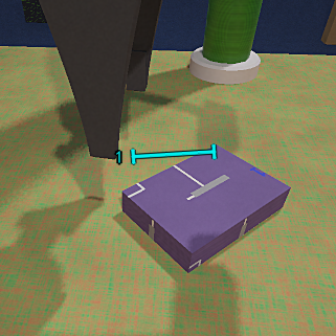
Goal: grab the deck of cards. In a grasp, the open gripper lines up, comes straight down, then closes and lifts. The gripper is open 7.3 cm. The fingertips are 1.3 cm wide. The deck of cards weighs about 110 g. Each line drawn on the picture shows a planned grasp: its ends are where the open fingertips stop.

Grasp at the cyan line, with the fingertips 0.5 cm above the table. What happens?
The fingers miss it, and close on air.
